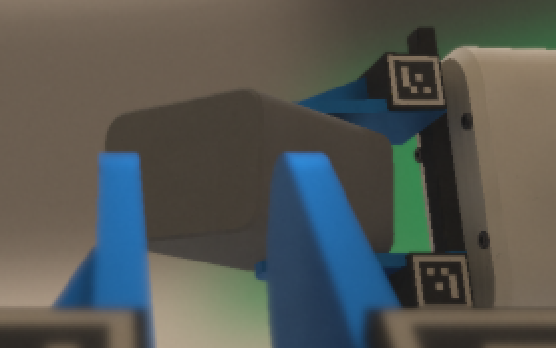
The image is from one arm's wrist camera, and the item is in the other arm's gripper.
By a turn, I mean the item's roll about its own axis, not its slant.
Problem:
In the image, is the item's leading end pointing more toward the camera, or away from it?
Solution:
toward
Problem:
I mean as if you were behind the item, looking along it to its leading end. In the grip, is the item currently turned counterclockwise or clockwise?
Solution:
counterclockwise
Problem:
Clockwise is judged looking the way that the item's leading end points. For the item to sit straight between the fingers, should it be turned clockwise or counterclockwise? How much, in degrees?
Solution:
6° clockwise
